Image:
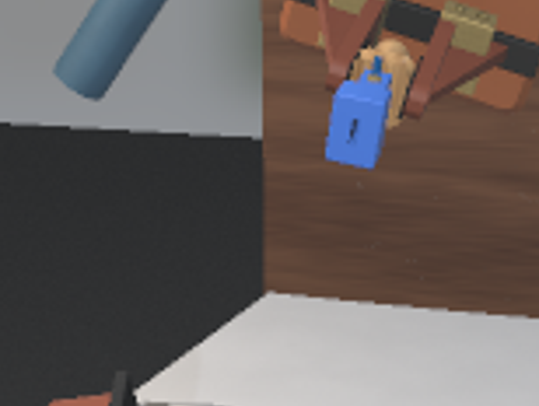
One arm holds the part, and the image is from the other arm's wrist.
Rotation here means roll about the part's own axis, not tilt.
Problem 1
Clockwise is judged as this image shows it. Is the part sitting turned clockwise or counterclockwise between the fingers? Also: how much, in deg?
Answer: 7 degrees counterclockwise
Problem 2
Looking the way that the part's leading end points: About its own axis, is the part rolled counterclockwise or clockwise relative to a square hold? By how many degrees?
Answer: 7 degrees clockwise
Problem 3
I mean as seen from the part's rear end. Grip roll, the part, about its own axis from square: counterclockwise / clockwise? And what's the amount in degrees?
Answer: 7 degrees clockwise
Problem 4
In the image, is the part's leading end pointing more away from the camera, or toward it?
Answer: toward
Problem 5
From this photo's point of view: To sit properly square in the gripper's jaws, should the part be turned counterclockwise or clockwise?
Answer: clockwise
